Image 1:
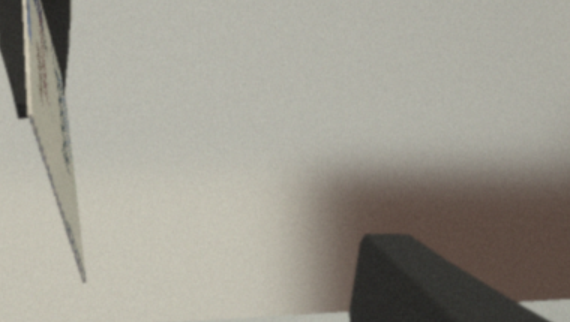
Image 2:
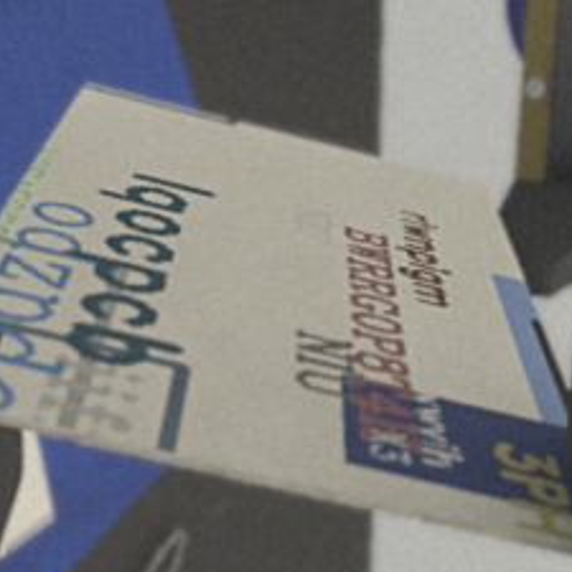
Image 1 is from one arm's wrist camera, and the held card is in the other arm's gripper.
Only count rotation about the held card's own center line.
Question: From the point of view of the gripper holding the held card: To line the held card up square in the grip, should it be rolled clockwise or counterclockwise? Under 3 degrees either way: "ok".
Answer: counterclockwise
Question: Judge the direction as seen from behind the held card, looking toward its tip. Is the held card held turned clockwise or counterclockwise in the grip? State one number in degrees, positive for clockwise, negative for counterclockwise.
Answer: 13.7
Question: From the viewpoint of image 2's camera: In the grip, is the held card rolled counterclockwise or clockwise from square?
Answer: clockwise
